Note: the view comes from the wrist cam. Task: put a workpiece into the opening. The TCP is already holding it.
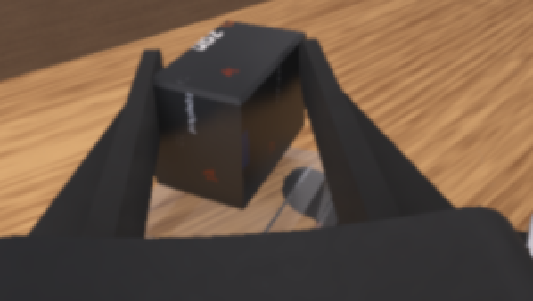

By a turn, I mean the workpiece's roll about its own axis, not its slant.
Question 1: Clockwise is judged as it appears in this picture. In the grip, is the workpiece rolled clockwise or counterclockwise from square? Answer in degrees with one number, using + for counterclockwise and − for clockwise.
-28.3

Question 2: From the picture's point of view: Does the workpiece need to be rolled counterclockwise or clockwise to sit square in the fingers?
Counterclockwise

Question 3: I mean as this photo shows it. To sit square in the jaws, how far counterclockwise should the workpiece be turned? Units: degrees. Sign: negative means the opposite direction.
28.3

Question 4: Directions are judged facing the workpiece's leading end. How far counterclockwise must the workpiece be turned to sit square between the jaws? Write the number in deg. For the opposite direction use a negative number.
-28.3
